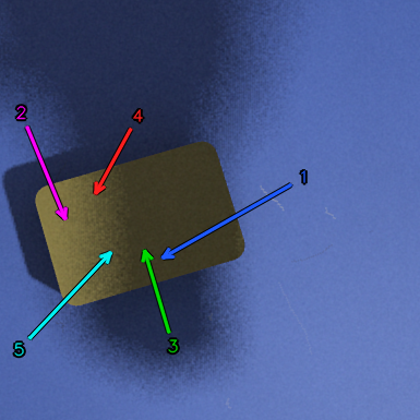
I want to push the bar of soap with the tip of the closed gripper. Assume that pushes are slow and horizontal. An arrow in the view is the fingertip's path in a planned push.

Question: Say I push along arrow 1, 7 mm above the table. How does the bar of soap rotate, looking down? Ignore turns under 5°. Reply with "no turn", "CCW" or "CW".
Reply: CW
